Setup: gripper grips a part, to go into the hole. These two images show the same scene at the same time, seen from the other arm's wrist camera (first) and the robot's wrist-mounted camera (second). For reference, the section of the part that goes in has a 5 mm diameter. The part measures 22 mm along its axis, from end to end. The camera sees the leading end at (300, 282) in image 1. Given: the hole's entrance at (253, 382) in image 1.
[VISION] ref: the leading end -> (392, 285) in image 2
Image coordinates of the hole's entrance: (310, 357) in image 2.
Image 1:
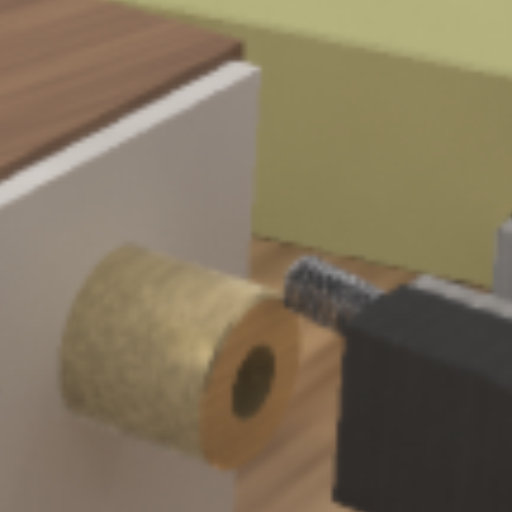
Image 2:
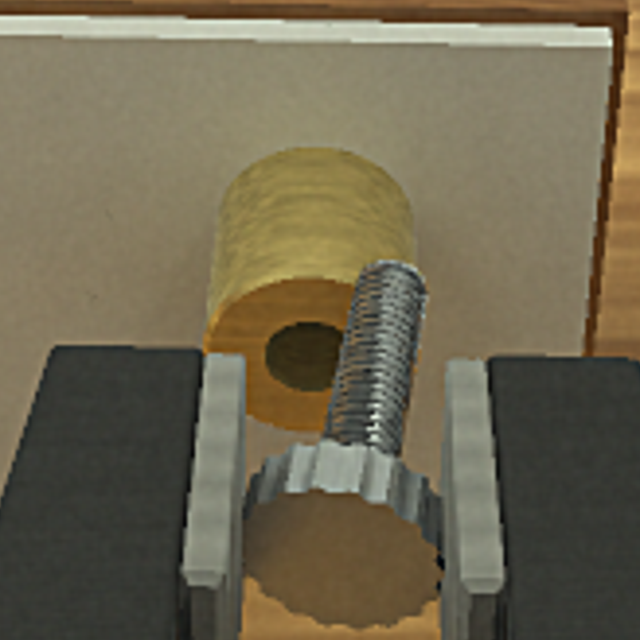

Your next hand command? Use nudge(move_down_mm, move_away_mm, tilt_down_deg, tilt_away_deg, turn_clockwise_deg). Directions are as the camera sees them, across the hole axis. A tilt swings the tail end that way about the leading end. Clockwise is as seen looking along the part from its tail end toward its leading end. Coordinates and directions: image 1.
nudge(8.8, -1.4, -7, 6, 0)
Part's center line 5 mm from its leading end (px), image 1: (347, 306)
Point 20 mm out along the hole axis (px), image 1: (471, 458)
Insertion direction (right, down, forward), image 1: [-0.79, -0.21, 0.57]
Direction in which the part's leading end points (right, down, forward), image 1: [-0.69, -0.30, 0.66]
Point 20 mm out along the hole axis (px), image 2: (302, 601)
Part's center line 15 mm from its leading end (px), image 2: (357, 464)
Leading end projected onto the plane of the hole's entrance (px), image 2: (392, 279)
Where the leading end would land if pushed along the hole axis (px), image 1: (294, 280)
